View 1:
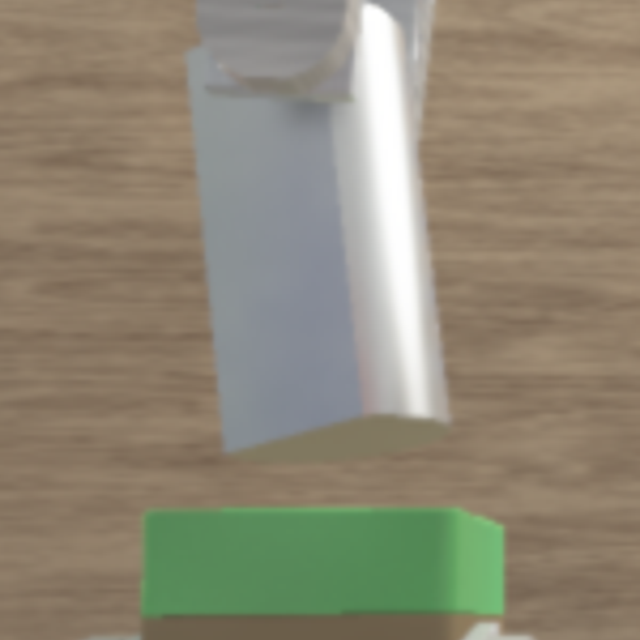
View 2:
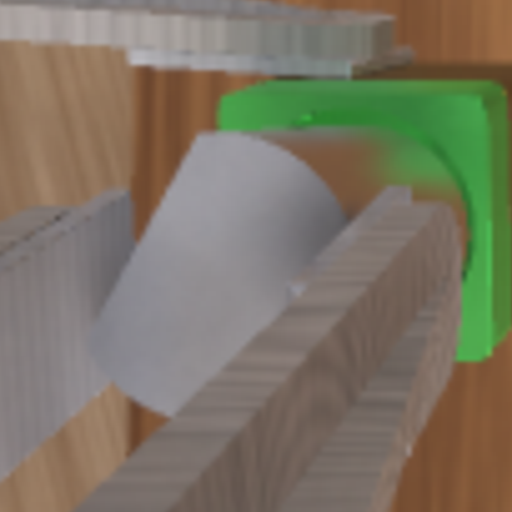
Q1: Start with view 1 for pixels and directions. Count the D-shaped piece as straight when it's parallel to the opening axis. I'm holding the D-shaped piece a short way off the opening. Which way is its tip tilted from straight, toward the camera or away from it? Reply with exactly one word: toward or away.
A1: toward
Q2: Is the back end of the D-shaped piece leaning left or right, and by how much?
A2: Left, 7°
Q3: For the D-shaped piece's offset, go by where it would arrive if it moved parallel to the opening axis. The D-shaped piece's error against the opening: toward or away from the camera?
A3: Away
